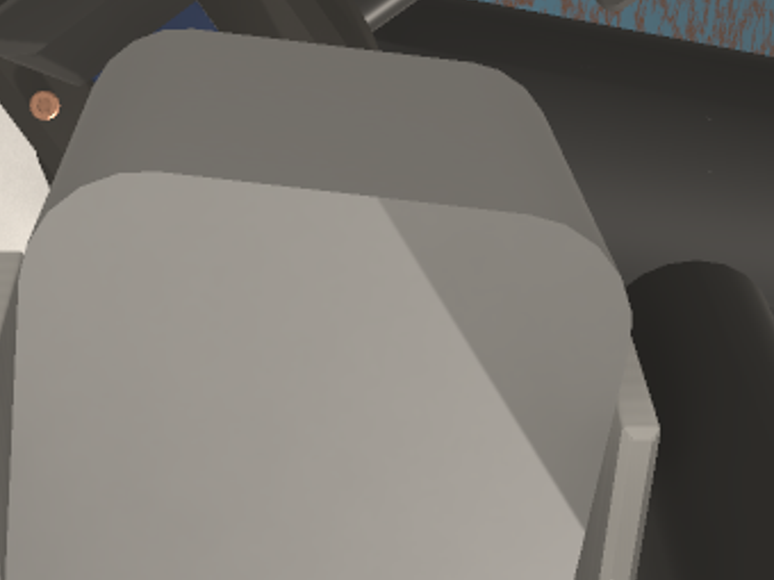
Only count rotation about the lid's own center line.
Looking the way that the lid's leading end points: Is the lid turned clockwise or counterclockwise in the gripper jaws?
clockwise

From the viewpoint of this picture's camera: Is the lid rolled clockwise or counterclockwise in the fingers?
clockwise

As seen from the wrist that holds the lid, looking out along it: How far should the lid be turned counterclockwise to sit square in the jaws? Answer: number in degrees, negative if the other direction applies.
7

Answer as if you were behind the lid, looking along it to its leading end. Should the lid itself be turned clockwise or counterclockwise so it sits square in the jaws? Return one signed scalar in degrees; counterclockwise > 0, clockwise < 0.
7
